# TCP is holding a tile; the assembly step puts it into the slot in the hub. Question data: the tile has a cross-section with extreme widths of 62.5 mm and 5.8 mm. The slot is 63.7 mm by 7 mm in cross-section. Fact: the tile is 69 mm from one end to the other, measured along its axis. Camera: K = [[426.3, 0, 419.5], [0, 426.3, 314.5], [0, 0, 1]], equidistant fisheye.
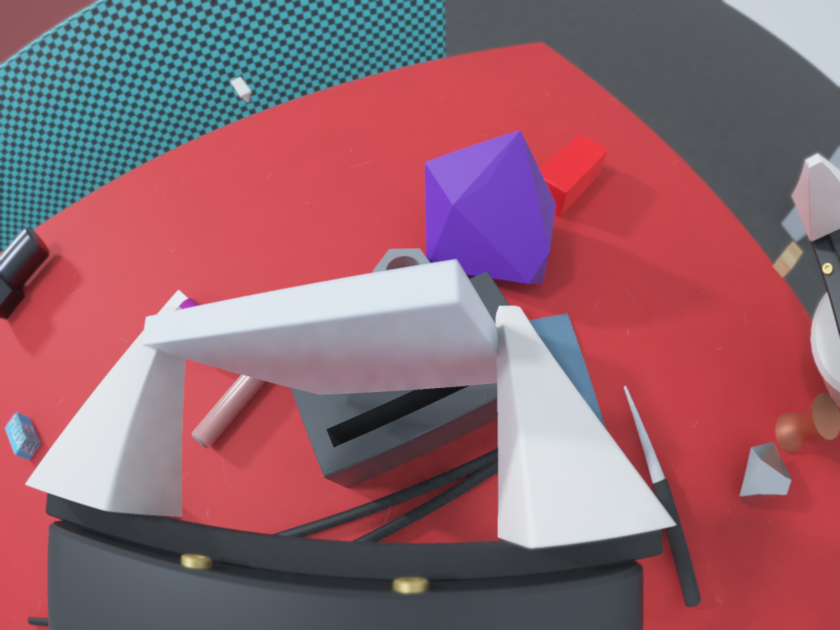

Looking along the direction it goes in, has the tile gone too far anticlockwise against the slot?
No

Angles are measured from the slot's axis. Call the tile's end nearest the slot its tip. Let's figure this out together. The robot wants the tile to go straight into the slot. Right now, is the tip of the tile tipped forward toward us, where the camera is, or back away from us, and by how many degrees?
Back away from us, 7 degrees.

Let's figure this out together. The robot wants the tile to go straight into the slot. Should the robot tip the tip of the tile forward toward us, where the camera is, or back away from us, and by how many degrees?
Forward toward us, 7 degrees.

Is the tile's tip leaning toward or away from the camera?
It's leaning away from the camera.

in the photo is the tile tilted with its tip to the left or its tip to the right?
right

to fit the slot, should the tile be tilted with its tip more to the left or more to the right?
left
